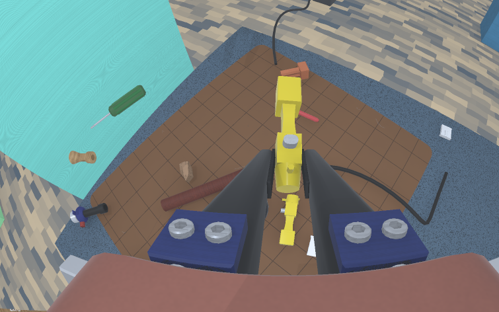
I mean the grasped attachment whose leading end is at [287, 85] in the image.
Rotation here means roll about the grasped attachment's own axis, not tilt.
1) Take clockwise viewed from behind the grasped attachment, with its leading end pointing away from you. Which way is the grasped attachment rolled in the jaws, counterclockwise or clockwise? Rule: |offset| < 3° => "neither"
Clockwise

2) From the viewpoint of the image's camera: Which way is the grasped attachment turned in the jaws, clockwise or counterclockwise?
Clockwise
